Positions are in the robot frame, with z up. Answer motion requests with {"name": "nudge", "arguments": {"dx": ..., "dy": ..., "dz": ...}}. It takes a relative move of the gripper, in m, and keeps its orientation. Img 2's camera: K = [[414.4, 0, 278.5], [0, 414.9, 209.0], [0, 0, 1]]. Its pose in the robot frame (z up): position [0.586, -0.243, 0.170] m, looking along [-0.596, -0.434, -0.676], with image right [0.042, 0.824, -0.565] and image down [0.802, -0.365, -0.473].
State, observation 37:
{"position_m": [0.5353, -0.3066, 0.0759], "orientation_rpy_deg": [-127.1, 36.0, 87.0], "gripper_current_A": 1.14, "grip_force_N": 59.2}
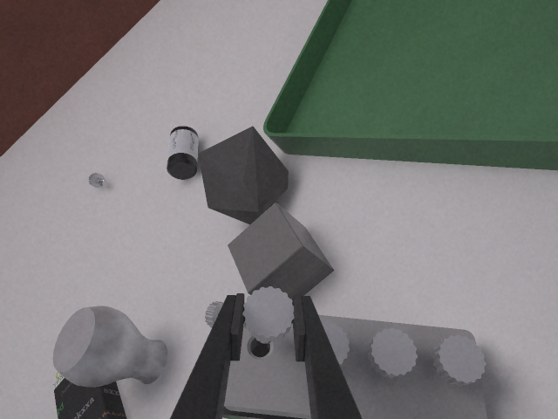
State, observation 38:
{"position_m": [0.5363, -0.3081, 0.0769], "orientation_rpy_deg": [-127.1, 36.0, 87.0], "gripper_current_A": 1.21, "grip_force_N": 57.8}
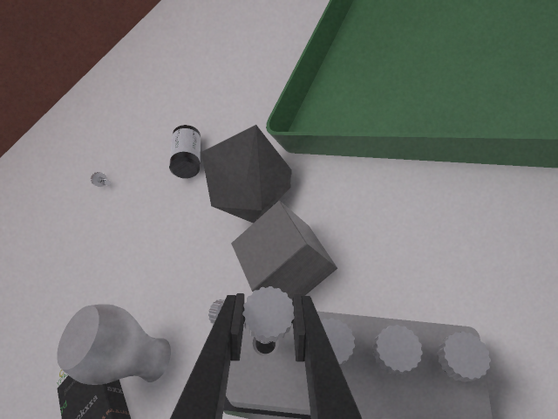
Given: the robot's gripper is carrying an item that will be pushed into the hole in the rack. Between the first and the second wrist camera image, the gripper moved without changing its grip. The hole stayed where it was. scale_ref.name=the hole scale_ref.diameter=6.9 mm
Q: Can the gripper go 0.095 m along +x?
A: {"name": "nudge", "arguments": {"dx": 0.0950, "dy": 0.0000, "dz": 0.0000}}
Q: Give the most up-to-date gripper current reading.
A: 1.21 A
